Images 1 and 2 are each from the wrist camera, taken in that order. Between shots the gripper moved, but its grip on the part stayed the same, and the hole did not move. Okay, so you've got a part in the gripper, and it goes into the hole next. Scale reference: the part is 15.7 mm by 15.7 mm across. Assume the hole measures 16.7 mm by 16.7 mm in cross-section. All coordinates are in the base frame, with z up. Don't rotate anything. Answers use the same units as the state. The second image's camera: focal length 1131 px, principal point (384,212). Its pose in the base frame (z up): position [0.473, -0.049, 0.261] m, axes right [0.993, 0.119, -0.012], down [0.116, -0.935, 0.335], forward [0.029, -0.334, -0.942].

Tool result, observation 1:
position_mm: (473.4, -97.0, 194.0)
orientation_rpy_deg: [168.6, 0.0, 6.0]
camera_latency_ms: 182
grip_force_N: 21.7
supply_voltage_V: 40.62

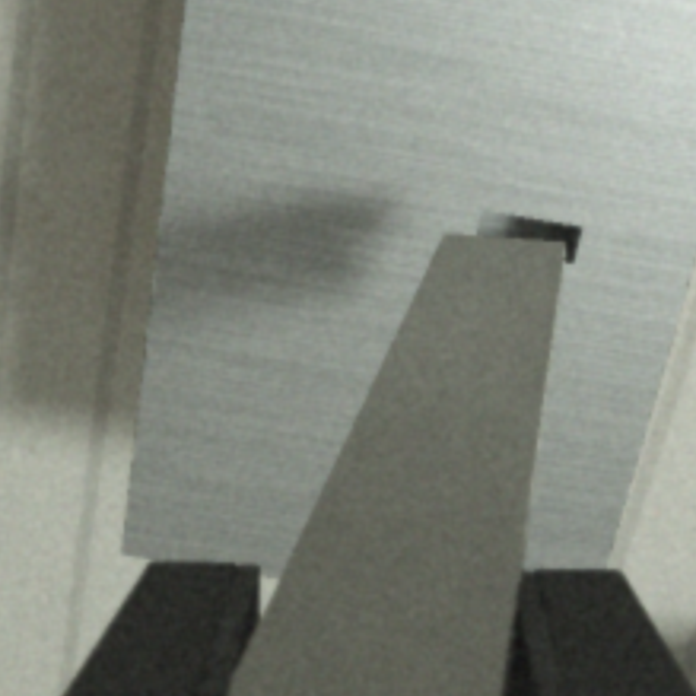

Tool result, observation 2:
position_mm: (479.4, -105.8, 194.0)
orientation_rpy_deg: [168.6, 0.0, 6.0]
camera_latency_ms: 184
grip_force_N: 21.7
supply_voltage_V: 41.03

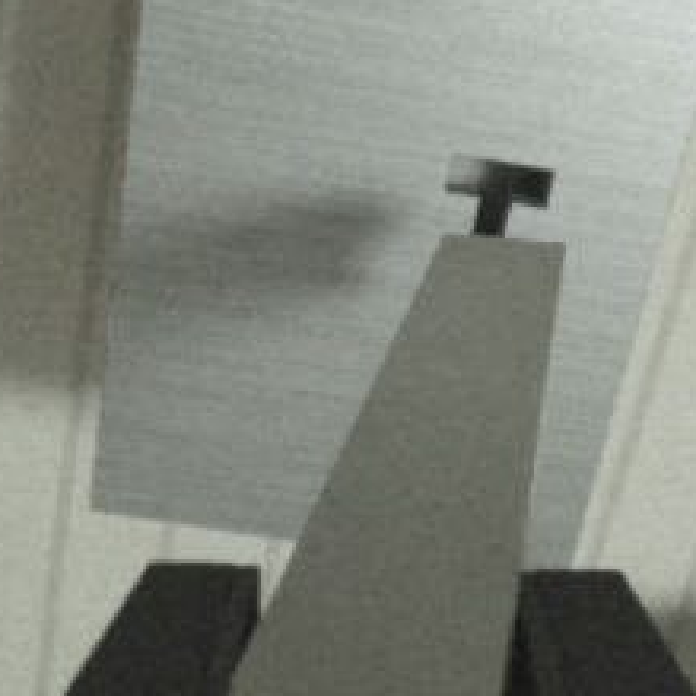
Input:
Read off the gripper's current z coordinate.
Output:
194.0
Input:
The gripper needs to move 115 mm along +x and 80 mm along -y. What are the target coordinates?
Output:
(594.4, -185.8, 194.0)
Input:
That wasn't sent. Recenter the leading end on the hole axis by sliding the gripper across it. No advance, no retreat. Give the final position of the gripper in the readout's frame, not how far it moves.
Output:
(481.0, -106.3, 194.0)
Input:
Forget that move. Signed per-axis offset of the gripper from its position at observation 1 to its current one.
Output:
(6.0, -8.8, 0.0)
